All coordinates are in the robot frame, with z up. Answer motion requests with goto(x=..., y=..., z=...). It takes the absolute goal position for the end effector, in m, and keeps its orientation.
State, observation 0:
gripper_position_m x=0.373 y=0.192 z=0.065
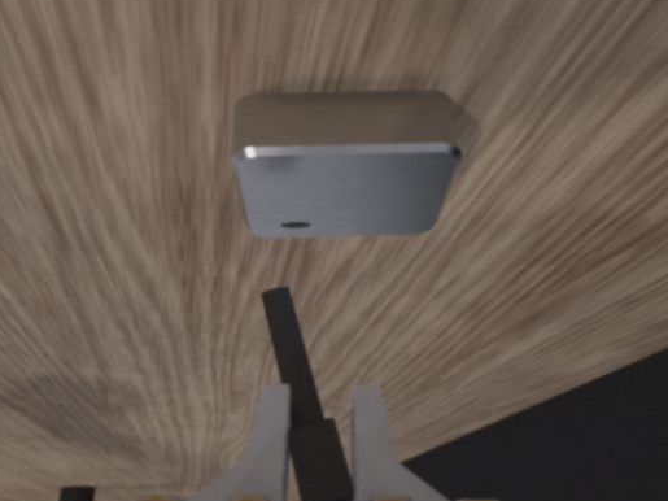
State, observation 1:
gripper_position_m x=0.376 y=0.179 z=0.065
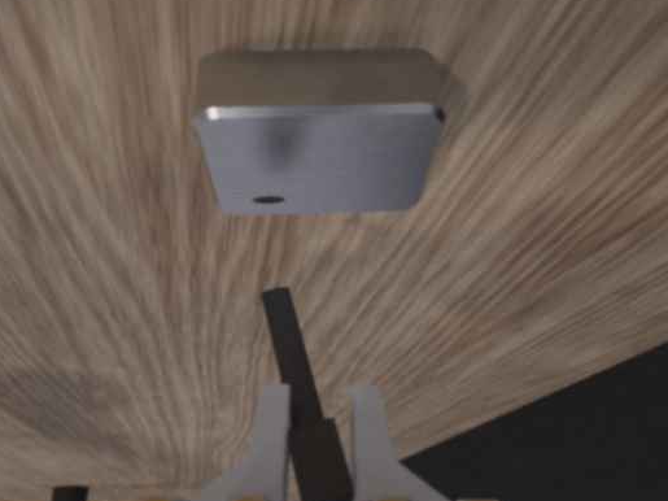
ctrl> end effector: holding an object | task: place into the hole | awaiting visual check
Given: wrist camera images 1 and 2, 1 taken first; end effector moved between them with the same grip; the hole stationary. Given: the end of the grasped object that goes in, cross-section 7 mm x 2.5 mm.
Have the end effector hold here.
goto(x=0.376, y=0.179, z=0.065)
